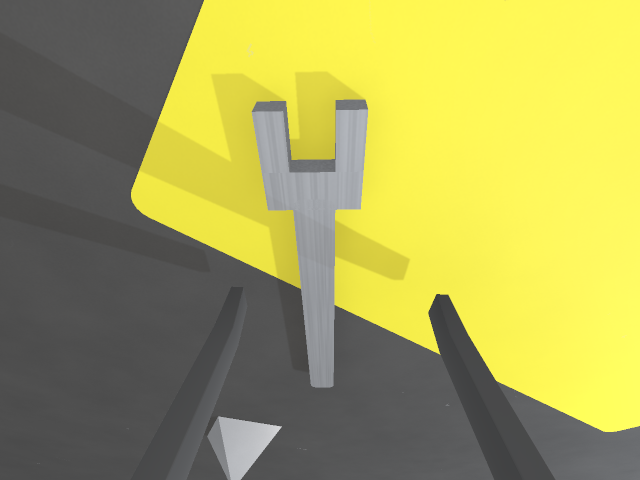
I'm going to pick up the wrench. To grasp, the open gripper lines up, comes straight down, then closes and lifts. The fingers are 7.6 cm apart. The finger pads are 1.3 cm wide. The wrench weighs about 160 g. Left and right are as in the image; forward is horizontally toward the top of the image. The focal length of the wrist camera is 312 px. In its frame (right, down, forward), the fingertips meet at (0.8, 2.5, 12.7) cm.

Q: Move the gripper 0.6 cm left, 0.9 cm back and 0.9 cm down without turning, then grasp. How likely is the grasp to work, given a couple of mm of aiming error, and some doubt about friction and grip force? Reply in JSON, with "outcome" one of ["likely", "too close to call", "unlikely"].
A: {"outcome": "likely"}

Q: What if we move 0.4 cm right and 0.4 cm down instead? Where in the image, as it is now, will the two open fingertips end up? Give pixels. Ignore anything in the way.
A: (256, 289) and (438, 295)

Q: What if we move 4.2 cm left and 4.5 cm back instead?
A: (177, 352) and (327, 357)

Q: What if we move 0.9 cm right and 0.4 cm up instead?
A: (265, 305) and (456, 312)

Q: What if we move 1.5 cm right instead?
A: (282, 297) and (468, 304)
